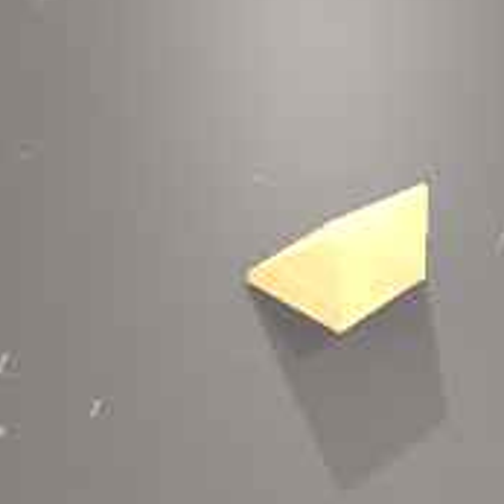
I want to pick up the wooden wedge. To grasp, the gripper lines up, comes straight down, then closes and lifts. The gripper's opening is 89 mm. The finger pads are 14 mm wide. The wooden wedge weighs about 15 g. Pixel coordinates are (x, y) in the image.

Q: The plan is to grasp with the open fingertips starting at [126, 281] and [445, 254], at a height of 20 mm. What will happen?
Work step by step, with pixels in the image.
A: Way in: clear.
The fingers overlap it by 12 mm from their tips.
They only catch its edge, so the first finger pushes it aside.
Answer: A finger catches its edge, and pushes it aside.
